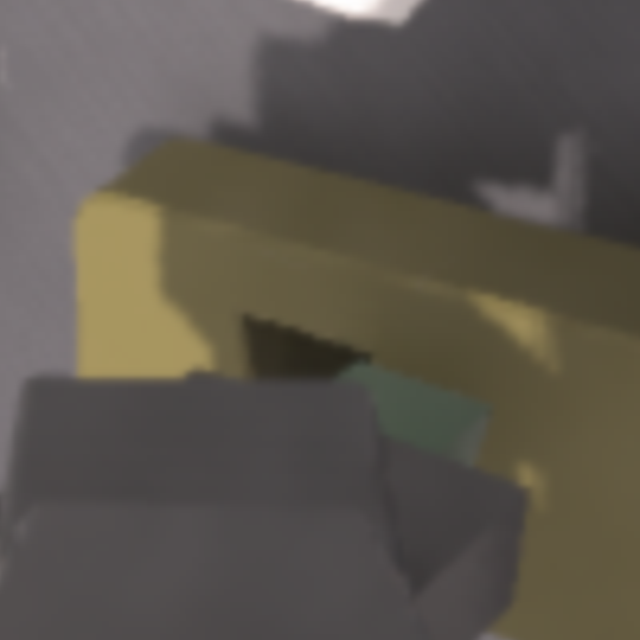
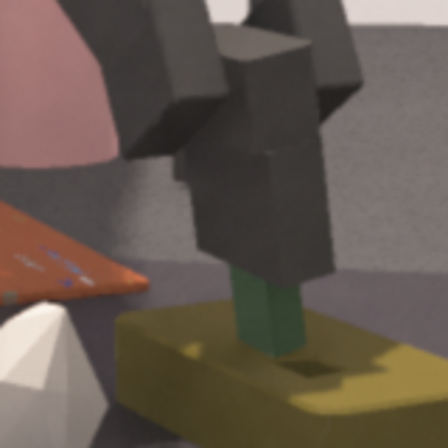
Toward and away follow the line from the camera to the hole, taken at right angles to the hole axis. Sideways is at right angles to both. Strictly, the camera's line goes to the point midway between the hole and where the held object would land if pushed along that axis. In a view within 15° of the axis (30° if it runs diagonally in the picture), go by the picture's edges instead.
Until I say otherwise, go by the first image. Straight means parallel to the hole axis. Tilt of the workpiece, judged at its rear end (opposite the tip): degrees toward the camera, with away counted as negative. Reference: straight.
7°

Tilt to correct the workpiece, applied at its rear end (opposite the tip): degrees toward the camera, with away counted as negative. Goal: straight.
-7°

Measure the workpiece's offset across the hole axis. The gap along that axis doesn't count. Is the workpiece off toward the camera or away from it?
toward

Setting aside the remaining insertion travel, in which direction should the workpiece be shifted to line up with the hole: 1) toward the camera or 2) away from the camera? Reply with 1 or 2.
2

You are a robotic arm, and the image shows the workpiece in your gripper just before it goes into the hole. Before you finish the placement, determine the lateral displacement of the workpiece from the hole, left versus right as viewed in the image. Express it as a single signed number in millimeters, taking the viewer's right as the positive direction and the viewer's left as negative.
+11.1 mm

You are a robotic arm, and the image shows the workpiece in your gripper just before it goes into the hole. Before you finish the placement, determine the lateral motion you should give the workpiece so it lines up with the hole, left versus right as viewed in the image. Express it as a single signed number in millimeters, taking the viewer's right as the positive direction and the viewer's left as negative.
-11.1 mm

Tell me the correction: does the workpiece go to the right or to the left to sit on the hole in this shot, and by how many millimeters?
To the left, 11.1 millimeters

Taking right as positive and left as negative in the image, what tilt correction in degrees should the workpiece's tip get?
-7°
